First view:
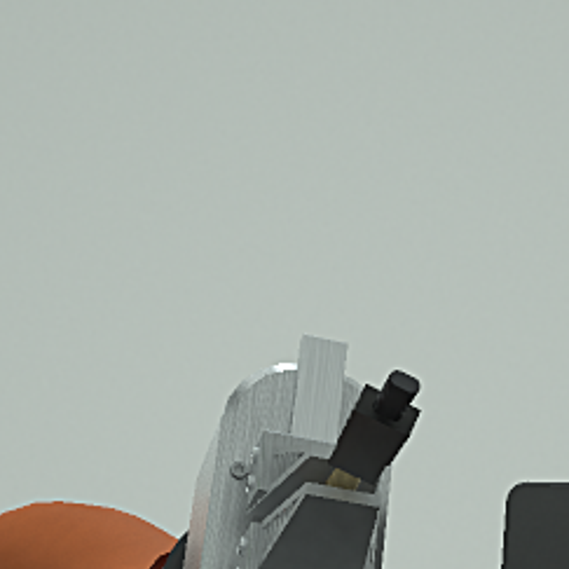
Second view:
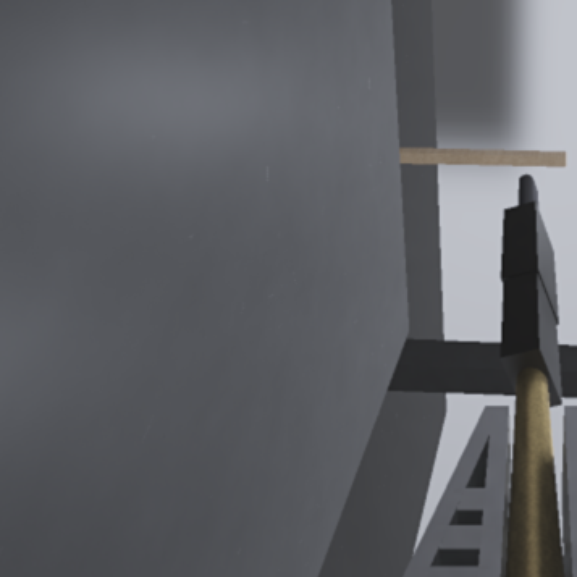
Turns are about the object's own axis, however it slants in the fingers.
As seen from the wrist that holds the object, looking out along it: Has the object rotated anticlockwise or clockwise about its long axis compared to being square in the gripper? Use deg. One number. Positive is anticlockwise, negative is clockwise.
17

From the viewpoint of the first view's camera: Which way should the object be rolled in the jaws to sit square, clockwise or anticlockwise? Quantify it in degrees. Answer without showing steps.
17° anticlockwise
